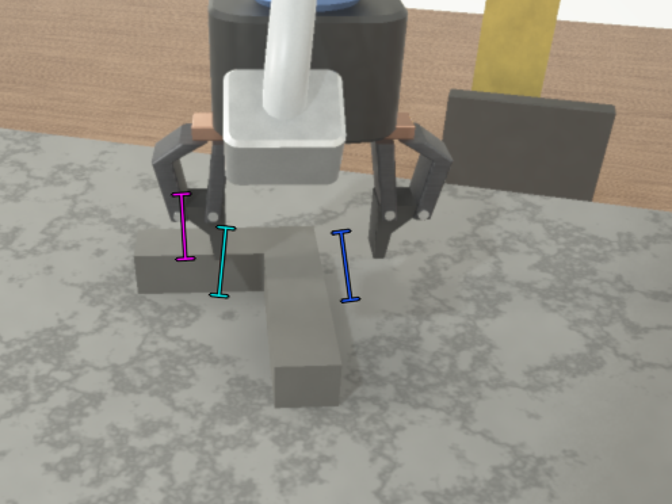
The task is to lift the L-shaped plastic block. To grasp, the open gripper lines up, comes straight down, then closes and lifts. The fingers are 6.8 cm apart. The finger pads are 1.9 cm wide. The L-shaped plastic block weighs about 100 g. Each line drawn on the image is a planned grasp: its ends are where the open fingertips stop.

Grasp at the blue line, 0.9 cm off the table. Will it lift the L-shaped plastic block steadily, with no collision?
No
